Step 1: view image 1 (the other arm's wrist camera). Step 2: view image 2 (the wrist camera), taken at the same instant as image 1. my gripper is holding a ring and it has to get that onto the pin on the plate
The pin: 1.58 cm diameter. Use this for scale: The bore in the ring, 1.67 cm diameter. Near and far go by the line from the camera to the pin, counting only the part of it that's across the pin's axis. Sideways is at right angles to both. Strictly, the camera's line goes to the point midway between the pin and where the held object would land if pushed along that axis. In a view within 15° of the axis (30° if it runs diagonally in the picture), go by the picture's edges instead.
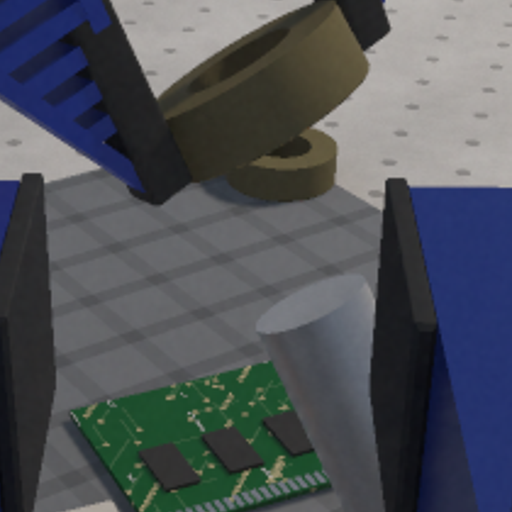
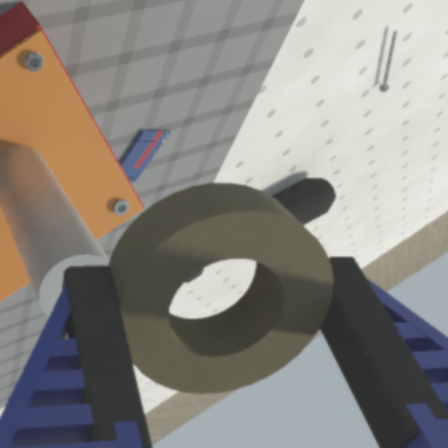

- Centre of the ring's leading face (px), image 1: x=273, y=121
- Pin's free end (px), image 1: x=310, y=303
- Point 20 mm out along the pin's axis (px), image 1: x=246, y=167
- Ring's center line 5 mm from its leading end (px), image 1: x=255, y=91
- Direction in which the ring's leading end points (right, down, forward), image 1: [0.51, 0.79, 0.33]
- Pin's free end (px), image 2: x=79, y=291
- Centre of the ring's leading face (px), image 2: x=203, y=274
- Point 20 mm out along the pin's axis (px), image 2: x=113, y=355
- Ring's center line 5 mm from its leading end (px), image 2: x=214, y=291
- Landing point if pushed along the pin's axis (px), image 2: x=153, y=217
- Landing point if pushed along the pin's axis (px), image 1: x=332, y=252
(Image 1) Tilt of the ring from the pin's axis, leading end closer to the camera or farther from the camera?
Farther
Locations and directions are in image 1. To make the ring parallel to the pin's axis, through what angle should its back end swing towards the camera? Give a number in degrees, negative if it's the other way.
-3
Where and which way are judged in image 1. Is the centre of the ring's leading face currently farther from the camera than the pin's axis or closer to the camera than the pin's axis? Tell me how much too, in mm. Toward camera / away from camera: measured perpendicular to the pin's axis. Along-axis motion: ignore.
Farther, 18.8 mm
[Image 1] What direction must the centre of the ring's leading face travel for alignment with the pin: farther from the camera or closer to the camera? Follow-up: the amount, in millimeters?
Closer, 18.8 mm
